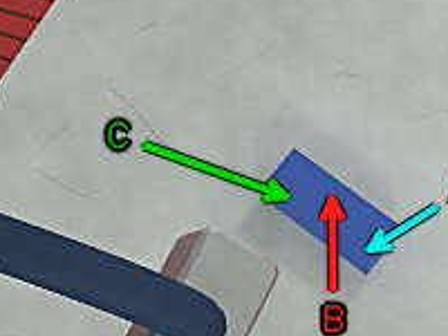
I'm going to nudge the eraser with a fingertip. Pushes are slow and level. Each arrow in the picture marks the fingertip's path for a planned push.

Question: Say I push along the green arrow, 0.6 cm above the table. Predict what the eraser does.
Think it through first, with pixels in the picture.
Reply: The push goes from [145, 145] to [285, 196].
In the picture, it goes mostly right.
The center of mass is at [330, 211].
The push's line passes through the center of mass.
Pushing right, through the center of mass, slides it with almost no turn.
Answer: It slides along with almost no turn.
